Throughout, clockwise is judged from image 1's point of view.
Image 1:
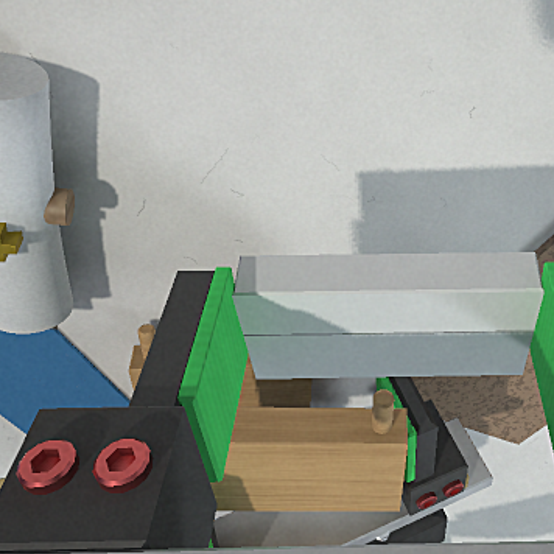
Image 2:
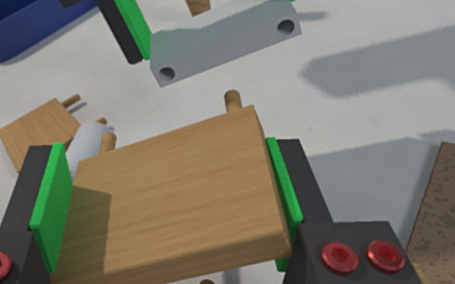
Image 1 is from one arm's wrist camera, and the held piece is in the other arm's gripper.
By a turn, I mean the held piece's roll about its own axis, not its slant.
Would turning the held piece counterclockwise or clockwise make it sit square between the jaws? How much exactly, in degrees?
Counterclockwise, 23°
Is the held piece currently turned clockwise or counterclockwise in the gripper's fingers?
Clockwise
